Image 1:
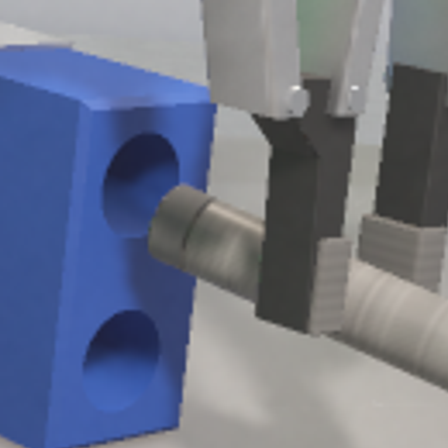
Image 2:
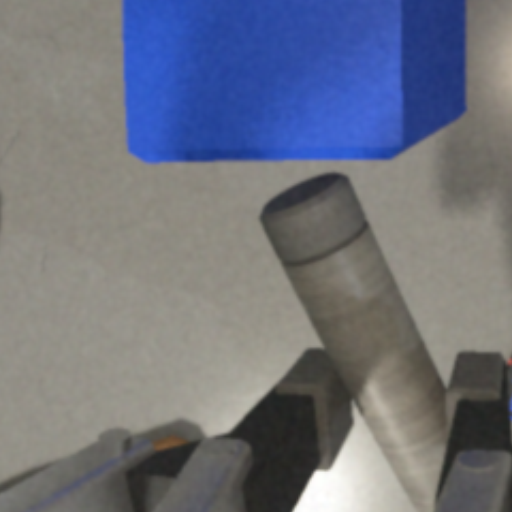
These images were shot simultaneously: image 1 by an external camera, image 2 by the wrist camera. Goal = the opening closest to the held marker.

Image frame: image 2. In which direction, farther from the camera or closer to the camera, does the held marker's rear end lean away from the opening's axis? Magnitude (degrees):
farther, 5°
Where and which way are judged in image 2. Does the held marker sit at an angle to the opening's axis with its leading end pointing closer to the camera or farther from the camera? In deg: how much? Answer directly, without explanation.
closer, 5°
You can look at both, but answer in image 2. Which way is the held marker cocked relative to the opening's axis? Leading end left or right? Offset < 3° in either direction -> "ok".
left
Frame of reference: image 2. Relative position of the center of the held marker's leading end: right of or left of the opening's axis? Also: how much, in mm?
right, 1.6 mm
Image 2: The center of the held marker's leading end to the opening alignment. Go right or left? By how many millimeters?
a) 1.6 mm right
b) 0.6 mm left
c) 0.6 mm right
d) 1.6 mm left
d
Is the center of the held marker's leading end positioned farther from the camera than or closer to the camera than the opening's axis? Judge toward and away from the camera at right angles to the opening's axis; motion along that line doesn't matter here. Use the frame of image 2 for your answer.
farther
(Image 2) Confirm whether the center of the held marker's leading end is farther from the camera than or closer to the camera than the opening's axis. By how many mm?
farther, 4.5 mm
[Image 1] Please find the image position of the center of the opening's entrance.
(141, 185)
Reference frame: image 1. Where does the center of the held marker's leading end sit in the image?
(165, 219)
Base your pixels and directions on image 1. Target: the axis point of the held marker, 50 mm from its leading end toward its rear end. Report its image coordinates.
(402, 325)
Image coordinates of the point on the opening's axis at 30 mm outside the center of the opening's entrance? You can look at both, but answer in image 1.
(256, 223)
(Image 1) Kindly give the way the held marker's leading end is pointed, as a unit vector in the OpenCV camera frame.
[-0.83, -0.40, 0.40]
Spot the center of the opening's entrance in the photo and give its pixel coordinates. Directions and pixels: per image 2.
(288, 147)
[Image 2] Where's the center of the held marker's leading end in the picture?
(300, 192)
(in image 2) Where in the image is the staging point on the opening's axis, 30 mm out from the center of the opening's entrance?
(301, 347)
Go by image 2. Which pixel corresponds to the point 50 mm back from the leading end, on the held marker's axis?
(427, 446)
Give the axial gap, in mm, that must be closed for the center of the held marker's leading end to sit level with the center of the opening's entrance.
7.2 mm
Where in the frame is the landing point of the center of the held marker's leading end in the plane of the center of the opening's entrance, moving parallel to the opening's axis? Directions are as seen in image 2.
(298, 143)
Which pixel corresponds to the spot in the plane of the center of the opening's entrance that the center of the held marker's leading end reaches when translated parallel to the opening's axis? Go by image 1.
(138, 210)
